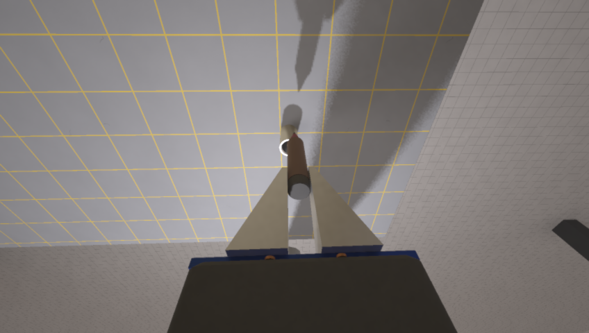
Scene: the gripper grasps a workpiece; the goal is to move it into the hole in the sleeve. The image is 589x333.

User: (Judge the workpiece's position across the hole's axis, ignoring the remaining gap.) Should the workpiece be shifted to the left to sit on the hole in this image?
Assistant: Yes

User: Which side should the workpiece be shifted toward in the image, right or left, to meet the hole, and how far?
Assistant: Left, 6.7 mm

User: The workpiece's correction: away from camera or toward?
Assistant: Away from the camera.

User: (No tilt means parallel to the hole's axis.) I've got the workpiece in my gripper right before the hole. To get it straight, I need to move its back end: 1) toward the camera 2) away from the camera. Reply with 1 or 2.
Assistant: 2

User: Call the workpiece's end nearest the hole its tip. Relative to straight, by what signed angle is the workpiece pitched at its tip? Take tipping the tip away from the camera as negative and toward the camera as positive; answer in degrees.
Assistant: -4°

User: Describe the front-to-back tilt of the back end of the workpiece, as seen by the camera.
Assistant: Leaning toward the camera
